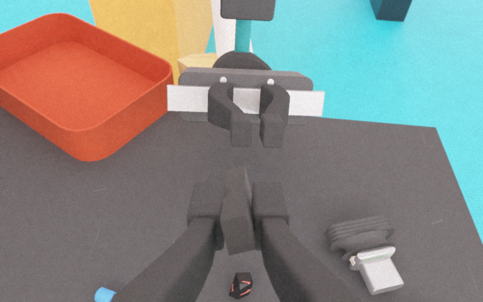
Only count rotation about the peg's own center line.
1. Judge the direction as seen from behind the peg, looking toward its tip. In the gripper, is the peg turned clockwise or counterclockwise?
Counterclockwise
